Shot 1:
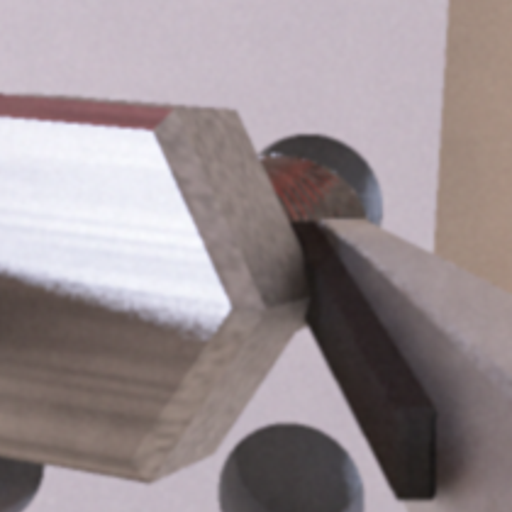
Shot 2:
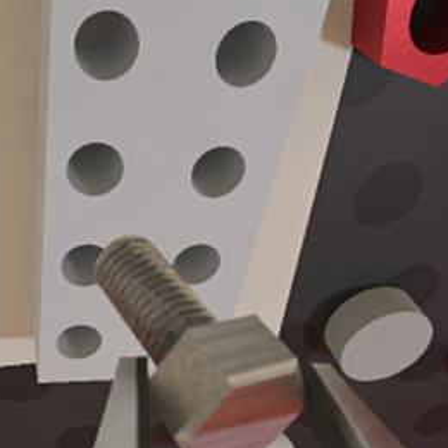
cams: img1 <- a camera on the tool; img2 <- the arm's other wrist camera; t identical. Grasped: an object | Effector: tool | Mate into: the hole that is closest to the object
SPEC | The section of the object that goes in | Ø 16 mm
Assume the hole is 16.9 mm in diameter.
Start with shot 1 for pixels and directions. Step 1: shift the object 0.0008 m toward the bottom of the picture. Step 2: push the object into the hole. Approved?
No. That move goes the wrong way. Swing the object's rear end 14.9° to the right, pivoting on its tip. Shift the object 0.0008 m toward the top of the picture. Then guide it straight in.
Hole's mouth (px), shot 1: (309, 205)
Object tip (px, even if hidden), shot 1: (291, 240)
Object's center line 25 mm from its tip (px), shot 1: (197, 257)
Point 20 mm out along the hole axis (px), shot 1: (302, 215)
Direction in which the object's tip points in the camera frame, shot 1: [0.46, 0.08, 0.88]
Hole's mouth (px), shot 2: (95, 170)
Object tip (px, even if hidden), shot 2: (124, 262)
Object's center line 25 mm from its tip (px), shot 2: (174, 328)
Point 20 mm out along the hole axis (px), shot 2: (105, 205)
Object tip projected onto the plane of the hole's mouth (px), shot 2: (95, 167)
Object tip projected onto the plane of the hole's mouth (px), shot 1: (310, 212)

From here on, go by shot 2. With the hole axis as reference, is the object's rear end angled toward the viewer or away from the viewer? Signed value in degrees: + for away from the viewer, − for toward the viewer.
4.5

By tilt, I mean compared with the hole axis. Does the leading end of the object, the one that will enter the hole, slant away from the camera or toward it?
toward
